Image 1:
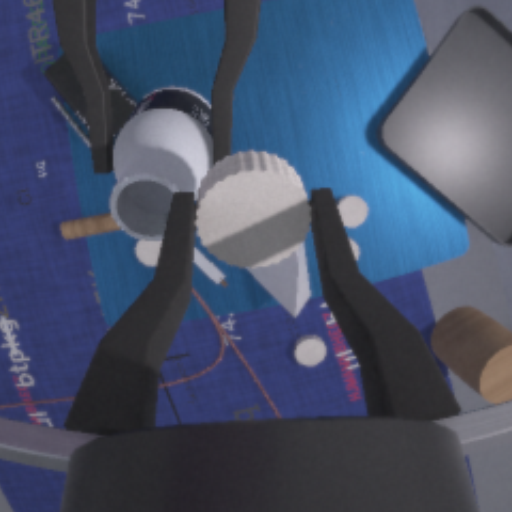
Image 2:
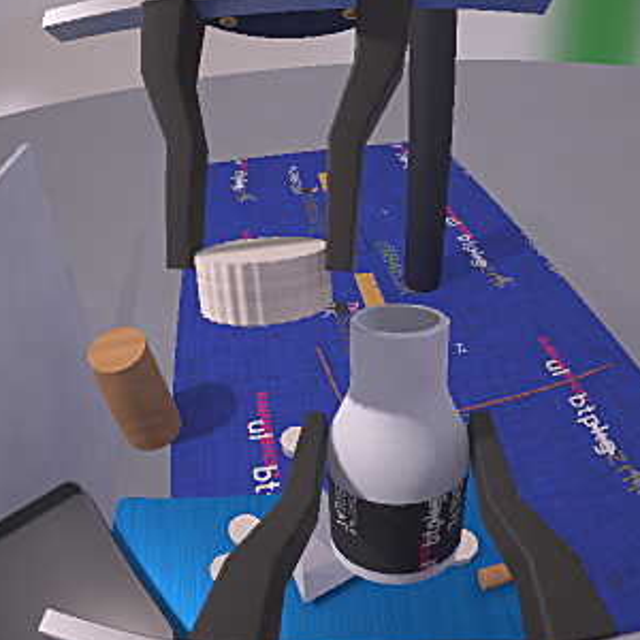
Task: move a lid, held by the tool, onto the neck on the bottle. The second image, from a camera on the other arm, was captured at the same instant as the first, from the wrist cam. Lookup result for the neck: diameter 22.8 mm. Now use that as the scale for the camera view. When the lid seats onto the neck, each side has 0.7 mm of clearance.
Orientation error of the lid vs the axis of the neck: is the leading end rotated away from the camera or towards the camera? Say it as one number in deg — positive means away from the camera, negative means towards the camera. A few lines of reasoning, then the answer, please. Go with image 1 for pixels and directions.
Leading end at (250, 199)
10 mm back along its center line: (253, 217)
If it were straight, that would be at (251, 217)
The difference has a component of 0.2 px towards the camera
At about 3.41 px/mm, that's 0.2 / 3.41 = 0.1 mm
Its back end leans asin(0.1 / 10) = 1° that way, so its leading end points away from the camera
=> 1

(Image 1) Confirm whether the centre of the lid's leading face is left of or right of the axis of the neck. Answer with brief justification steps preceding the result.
Leading end at (250, 199), neck at (148, 209)
Gap along the axis ≈ 5.1 mm
Pushed straight on, it lands at (250, 190)
Its miss has a component of 98.7 px right
Scale that way ≈ 3.57 px/mm
Offset = 98.7 / 3.57 = 27.6 mm
=> right

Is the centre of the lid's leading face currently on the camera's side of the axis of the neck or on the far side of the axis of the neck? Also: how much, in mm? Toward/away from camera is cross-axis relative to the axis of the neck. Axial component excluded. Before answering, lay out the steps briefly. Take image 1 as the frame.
Image 1: leading end at (250, 199), neck at (148, 209)
Image 2: leading end at (266, 303), neck at (399, 318)
Let g be the gap along the axis, d the offset away from image 1's camera, and s the offset to the right in image 1
s ≈ 27.6 mm
In image 1 it looks -10.8 mm out along the axis: 0.51 g + 0.85 d - 0.16 s = -10.8
In image 2 it looks 2.7 mm out along the axis: 0.95 g + 0.32 d + 0.05 s = 2.7
Solving: g = 4.9 mm, d = -10.5 mm
=> camera's side, 10.5 mm
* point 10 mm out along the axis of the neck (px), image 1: (142, 226)
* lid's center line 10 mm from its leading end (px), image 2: (262, 258)
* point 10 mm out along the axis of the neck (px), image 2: (399, 275)
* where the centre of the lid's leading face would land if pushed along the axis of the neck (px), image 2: (268, 325)
